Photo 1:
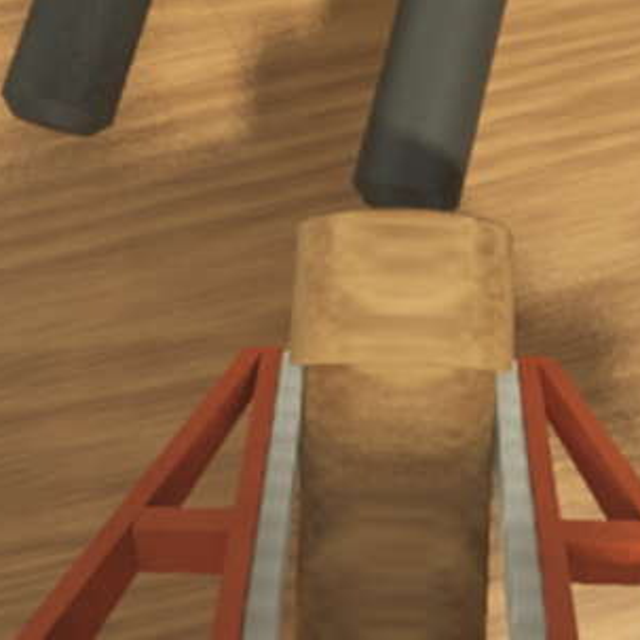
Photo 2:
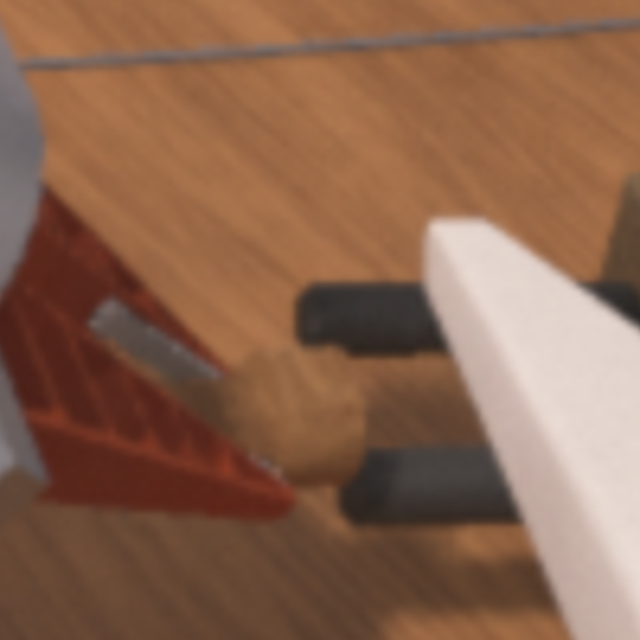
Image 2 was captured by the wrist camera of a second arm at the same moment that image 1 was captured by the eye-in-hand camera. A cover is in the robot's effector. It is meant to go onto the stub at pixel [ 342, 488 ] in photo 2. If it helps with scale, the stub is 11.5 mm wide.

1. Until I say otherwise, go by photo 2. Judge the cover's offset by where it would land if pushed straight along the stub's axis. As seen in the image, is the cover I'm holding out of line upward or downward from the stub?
upward
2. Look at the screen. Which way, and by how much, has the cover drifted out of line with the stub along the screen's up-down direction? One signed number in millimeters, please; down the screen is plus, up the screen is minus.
-9.9 mm
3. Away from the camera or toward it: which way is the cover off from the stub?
toward
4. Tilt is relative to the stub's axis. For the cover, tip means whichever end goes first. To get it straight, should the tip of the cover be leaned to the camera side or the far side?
Lean it 13° to the camera side.
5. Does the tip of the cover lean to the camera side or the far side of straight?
It leans to the far side, by 13°.
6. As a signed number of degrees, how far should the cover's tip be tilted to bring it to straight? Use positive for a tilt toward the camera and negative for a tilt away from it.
+13°
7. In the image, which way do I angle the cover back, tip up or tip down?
Tip down
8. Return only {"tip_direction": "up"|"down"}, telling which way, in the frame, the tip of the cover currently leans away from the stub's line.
{"tip_direction": "up"}
